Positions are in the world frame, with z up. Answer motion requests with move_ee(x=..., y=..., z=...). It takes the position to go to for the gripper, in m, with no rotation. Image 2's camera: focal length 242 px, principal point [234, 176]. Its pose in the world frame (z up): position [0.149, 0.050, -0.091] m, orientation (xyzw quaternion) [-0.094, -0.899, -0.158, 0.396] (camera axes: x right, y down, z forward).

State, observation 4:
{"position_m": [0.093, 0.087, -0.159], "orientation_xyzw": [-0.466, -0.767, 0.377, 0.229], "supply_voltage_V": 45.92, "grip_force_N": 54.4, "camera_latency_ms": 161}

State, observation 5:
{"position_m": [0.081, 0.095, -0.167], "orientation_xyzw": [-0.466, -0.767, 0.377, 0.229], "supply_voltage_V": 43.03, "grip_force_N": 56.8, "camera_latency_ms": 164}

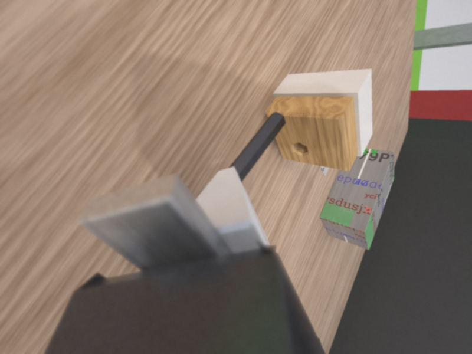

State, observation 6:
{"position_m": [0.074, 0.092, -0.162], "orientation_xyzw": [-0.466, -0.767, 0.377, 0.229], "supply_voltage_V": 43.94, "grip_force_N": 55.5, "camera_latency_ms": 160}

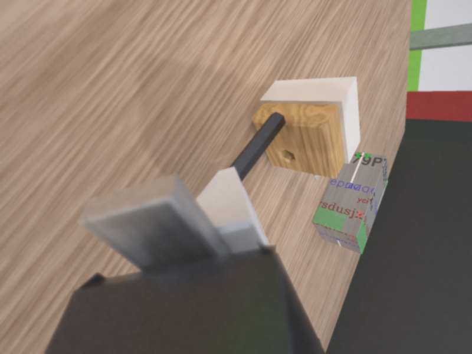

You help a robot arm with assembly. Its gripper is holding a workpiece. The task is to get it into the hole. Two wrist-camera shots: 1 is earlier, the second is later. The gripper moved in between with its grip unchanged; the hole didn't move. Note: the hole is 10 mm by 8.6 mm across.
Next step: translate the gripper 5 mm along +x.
move_ee(x=0.079, y=0.092, z=-0.162)

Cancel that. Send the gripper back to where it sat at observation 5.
move_ee(x=0.081, y=0.095, z=-0.167)
